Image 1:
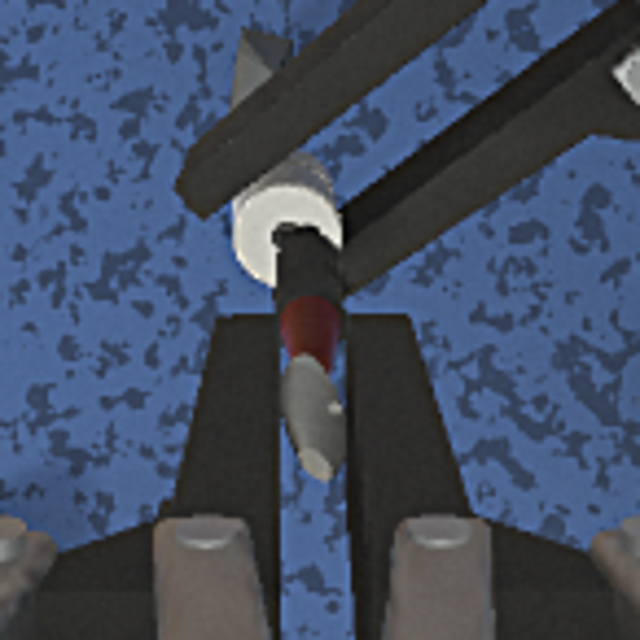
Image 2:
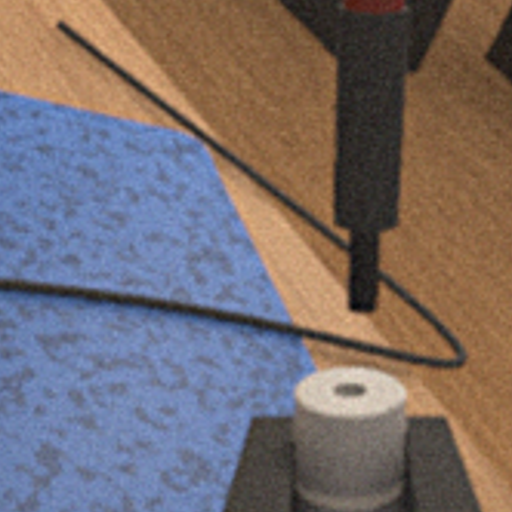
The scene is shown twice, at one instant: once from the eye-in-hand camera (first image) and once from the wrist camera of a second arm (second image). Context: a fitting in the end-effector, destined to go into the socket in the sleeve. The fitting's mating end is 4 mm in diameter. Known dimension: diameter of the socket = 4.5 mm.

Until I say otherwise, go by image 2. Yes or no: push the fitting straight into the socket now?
No. Shift the fitting 1 mm left and 4 mm away from the camera. Then slide it straight in.
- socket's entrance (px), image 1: (288, 237)
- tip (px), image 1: (307, 238)
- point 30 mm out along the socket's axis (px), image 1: (294, 303)
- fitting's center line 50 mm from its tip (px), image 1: (311, 362)
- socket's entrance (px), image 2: (350, 390)
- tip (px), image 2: (362, 308)
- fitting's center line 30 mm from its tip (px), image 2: (371, 68)
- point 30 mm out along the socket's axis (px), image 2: (351, 171)
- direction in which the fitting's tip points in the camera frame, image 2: [-0.03, 0.87, 0.49]
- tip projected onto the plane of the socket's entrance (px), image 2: (361, 403)
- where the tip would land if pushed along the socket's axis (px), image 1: (303, 211)
